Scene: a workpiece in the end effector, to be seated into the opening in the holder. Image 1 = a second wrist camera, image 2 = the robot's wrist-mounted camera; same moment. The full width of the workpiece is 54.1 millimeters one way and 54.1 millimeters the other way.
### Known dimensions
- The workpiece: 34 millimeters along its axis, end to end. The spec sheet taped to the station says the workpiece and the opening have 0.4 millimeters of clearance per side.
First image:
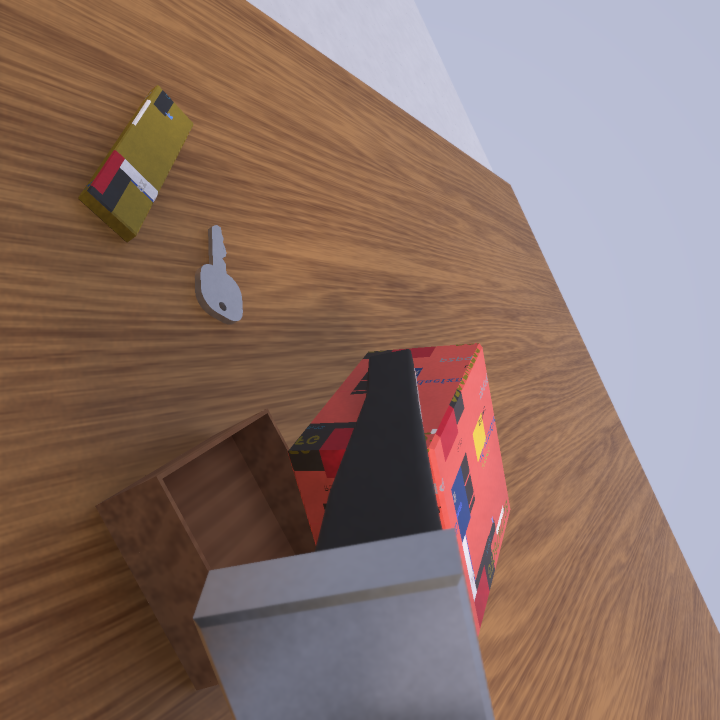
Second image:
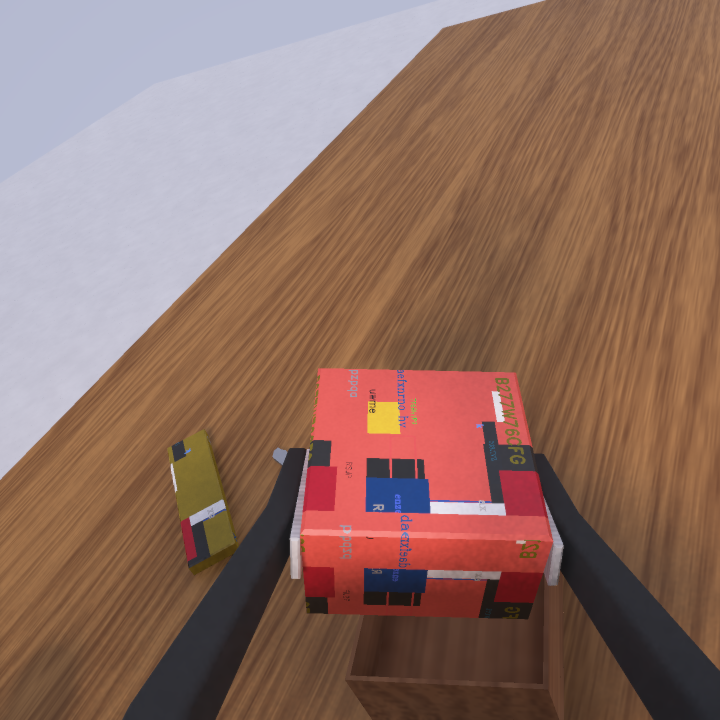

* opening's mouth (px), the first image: [265, 524]
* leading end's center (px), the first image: [354, 484]
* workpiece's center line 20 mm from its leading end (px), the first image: [425, 484]
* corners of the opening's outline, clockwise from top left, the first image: [162, 478], [267, 413], [345, 559], [263, 664]
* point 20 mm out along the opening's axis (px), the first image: [318, 502]
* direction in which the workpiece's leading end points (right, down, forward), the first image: [-0.92, 0.07, 0.40]
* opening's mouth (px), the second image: [452, 591]
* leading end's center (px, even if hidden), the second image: [413, 526]
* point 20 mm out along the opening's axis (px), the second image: [434, 551]
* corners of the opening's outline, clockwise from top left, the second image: [385, 522], [545, 514], [542, 684], [350, 675]
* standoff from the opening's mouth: 34.5 mm
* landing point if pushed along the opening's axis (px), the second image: [446, 597]
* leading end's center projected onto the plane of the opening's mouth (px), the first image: [259, 522]
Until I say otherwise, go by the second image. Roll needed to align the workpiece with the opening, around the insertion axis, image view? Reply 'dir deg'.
cw 11
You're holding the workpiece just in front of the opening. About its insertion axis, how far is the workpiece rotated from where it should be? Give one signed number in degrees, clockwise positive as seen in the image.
-11°
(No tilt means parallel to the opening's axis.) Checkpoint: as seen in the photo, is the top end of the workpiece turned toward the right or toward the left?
right
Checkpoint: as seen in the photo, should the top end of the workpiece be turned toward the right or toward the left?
left
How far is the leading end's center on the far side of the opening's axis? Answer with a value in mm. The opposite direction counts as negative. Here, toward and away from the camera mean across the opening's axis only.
-1.2
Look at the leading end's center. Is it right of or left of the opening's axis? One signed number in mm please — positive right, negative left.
-2.5
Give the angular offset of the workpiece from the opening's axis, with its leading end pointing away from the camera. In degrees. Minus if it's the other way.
10
